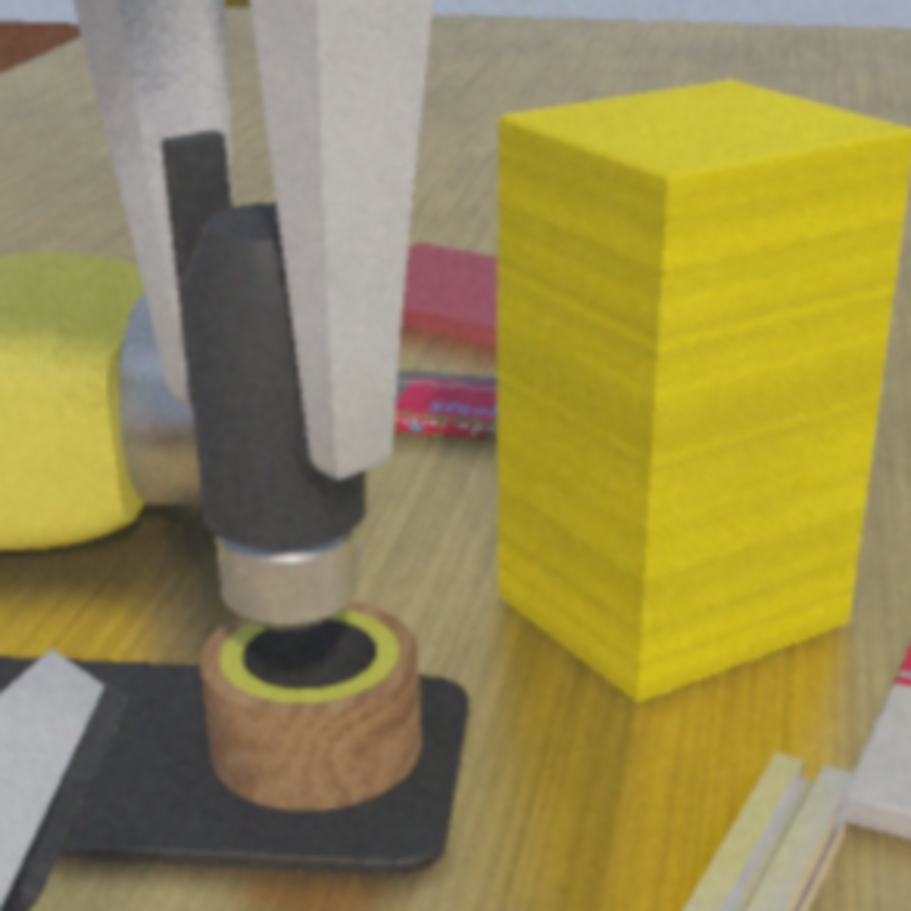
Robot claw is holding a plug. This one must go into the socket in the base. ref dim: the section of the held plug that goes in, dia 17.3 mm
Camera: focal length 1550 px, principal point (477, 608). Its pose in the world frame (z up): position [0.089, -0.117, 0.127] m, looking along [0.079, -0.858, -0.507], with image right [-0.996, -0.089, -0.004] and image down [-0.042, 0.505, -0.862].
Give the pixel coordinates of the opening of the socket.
(309, 652)
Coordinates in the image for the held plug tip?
(291, 604)
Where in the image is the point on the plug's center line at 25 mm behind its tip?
(280, 428)
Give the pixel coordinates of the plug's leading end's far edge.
(289, 580)
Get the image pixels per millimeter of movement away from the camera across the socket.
4.0
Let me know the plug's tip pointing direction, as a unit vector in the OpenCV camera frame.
[-0.01, 0.85, 0.53]
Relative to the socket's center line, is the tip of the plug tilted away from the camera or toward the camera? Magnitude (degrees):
2 degrees away
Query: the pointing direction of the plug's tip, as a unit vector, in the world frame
[0.02, -0.03, -1.00]
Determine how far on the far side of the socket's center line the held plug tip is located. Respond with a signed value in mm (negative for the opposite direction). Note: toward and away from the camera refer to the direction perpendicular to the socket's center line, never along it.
-1
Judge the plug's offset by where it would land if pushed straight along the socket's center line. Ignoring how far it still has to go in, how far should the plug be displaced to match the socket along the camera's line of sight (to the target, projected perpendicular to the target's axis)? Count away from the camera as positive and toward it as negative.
+1 mm
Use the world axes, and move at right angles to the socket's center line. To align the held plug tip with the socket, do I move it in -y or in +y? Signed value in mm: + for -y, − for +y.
+2
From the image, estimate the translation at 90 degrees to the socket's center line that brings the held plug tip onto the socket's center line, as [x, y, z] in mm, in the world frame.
[-1.6, -1.6, 0.0]
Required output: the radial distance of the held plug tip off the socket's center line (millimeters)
2
